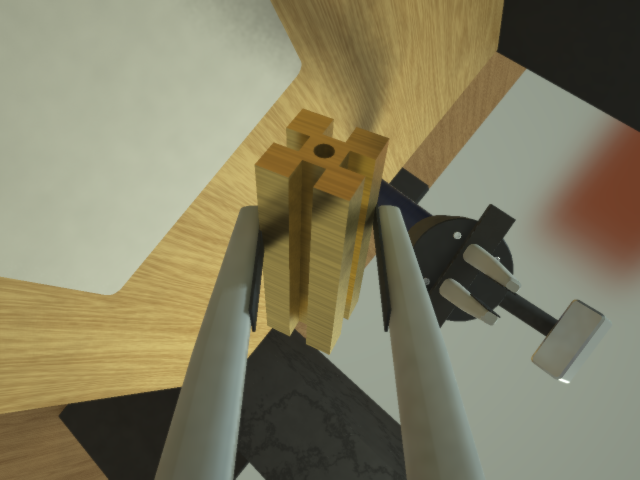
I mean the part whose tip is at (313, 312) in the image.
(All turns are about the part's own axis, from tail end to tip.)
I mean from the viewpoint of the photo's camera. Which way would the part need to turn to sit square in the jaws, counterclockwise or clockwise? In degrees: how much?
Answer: 26 degrees counterclockwise

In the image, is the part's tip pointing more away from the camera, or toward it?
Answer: away

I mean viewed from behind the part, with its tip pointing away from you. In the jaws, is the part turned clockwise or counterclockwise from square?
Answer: clockwise

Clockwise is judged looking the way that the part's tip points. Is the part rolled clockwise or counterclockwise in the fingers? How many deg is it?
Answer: 26 degrees clockwise

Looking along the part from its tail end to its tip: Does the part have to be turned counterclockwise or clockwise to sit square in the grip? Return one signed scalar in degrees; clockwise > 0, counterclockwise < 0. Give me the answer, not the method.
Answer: -26
